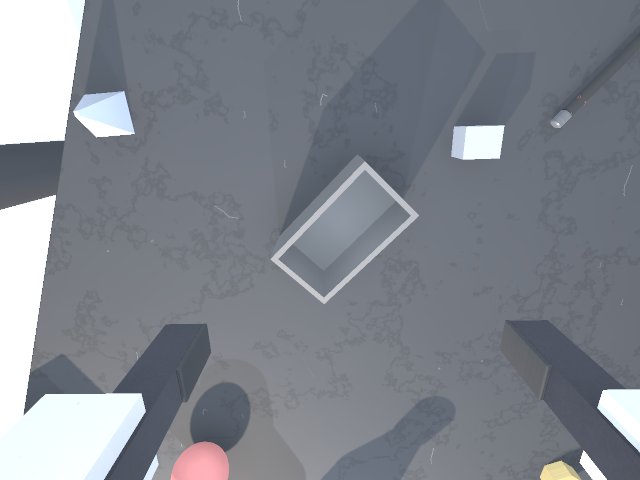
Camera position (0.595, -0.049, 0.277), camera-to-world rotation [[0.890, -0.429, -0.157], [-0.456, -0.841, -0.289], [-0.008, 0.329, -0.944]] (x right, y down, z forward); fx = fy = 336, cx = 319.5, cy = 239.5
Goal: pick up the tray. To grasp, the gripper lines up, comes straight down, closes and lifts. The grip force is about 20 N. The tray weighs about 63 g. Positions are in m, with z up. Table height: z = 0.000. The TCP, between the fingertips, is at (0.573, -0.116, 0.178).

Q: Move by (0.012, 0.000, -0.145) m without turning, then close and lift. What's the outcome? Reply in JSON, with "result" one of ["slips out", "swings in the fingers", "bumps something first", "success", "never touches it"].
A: {"result": "success"}
